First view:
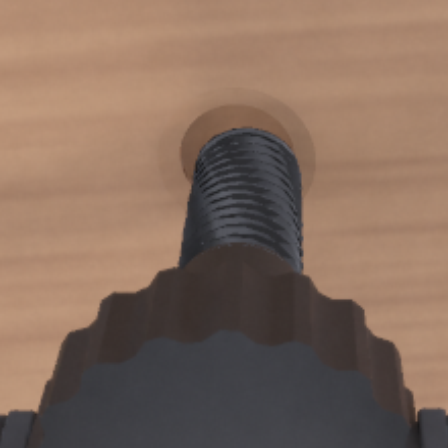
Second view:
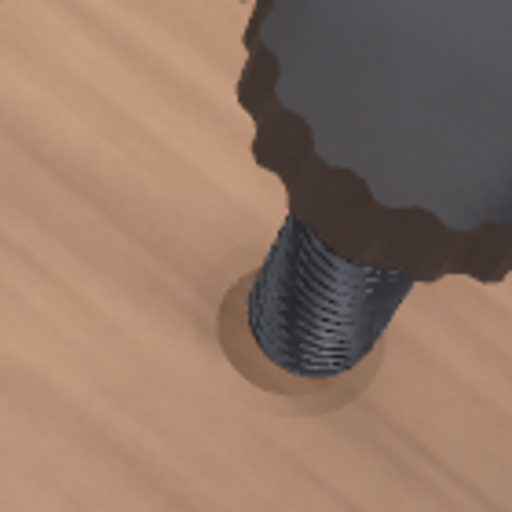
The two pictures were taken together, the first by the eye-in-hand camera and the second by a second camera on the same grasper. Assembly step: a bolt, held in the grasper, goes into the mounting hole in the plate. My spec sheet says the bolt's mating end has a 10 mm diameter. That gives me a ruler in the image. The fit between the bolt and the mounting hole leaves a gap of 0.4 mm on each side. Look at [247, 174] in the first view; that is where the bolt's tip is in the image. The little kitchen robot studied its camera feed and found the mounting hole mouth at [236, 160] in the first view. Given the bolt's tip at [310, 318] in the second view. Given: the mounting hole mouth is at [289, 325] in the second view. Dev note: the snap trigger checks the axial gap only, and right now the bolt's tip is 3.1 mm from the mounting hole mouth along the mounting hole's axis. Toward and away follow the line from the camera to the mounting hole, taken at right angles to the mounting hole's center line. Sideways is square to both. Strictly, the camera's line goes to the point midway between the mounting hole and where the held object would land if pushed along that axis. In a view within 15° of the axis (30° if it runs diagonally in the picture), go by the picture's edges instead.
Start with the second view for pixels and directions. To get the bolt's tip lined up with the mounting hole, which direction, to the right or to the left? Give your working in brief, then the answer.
Tip at [310, 318], mounting hole at [289, 325]
Gap along the axis ≈ 3.1 mm
Pushed straight in, it lands at [303, 334]
Its miss has a component of 16.1 px to the right
Scale that way ≈ 13.4 px/mm
Offset = 16.1 / 13.4 = 1.2 mm
Answer: left
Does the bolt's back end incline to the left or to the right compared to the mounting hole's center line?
right
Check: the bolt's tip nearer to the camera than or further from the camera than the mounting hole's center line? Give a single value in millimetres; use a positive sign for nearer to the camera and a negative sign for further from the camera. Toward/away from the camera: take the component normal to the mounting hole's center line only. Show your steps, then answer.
The second view: tip at [310, 318], mounting hole at [289, 325]
The first view: tip at [247, 174], mounting hole at [236, 160]
Let g be the gap along the axis, d the offset away from the second view's camera, and s the offset to the right in the second view
s ≈ 1.2 mm
In the second view it looks 1.1 mm out along the axis: 0.43 g + 0.9 d - 0.01 s = 1.1
In the first view it looks 1.0 mm out along the axis: 0.44 g - 0.78 d - 0.44 s = 1.0
Solving: g = 3.1 mm, d = -0.2 mm
Answer: 0.2
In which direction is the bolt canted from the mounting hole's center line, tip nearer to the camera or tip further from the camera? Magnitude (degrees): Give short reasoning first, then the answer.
If it were straight, the bolt would be seen about 26° from end-on
It's seen about 25° from end-on
Its back end leans 26 - 25 = 1° nearer to the camera, so its tip points further from the camera
Answer: 1° further
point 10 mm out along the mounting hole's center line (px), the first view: [228, 211]
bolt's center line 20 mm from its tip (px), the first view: [239, 292]
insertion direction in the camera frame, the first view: [-0.01, -0.45, 0.89]
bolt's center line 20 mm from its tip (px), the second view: [374, 205]
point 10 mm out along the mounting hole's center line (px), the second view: [315, 269]
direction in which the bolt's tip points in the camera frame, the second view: [-0.11, 0.44, 0.89]
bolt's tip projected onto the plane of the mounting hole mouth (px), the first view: [249, 159]
